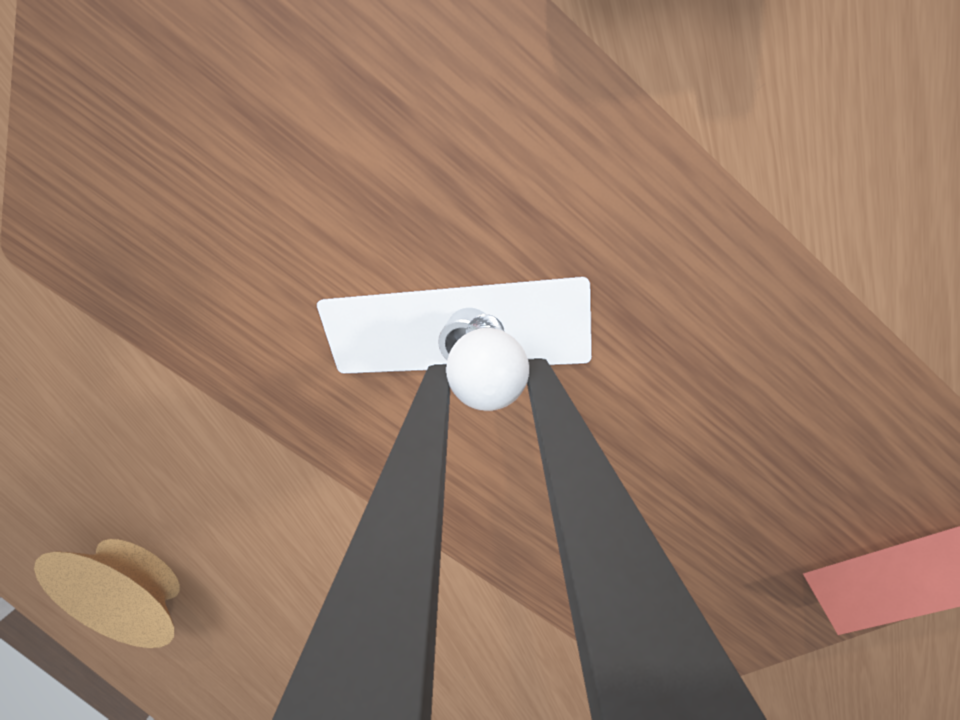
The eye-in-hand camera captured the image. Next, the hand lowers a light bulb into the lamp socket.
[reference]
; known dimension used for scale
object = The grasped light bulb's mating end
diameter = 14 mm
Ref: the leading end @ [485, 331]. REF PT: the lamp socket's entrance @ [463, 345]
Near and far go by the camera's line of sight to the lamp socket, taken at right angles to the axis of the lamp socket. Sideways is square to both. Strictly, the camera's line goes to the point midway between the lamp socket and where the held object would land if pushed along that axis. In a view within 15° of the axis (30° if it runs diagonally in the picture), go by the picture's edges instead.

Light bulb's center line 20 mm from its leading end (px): [486, 355]
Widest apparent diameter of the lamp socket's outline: 38 px
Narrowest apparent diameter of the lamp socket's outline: 34 px
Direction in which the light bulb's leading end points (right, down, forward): [-0.01, -0.43, 0.90]
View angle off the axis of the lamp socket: 28 deg
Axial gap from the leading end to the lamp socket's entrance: 10.6 mm
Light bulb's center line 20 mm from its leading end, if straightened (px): [474, 356]
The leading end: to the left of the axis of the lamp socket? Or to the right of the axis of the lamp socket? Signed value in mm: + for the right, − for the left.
5.2
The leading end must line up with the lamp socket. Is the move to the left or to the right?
Left
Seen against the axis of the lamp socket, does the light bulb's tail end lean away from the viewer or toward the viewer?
Toward
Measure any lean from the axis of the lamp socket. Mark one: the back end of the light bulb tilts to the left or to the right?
right
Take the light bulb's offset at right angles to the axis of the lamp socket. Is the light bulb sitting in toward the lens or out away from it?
in
